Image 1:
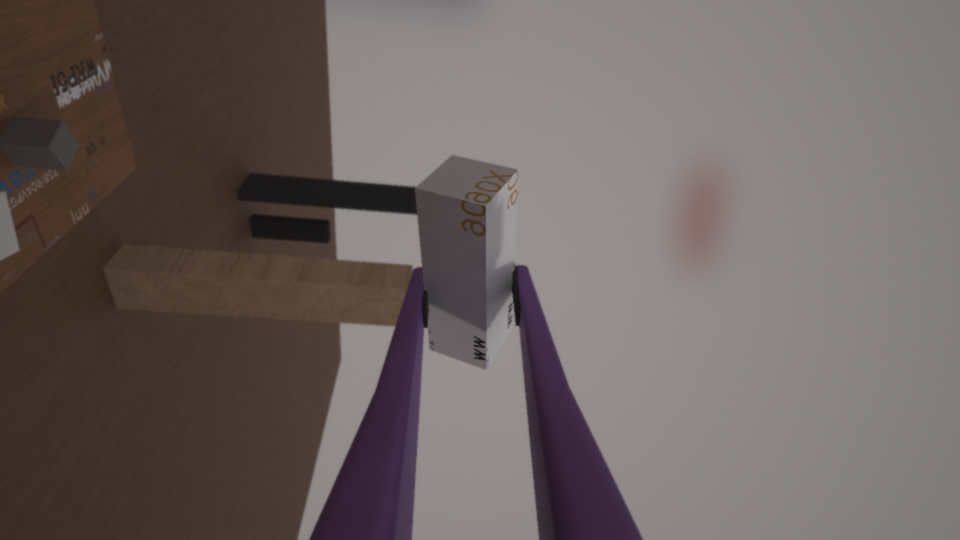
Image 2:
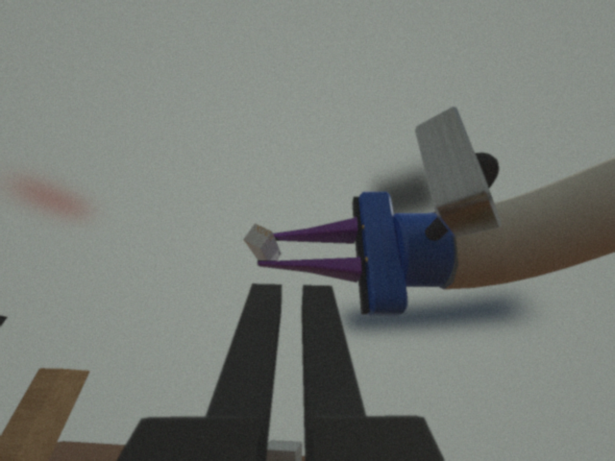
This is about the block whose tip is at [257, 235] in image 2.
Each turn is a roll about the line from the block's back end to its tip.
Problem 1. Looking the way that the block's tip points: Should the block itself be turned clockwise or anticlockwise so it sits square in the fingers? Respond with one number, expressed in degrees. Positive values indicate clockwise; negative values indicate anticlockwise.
27
